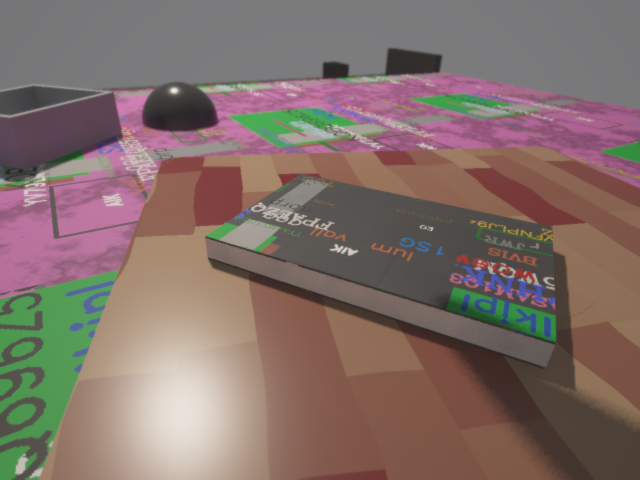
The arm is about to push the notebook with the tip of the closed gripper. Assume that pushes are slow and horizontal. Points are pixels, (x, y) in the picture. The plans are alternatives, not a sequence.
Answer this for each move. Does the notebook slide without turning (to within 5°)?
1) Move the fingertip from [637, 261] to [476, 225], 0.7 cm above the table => No.
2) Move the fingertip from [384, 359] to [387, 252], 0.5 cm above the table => Yes.
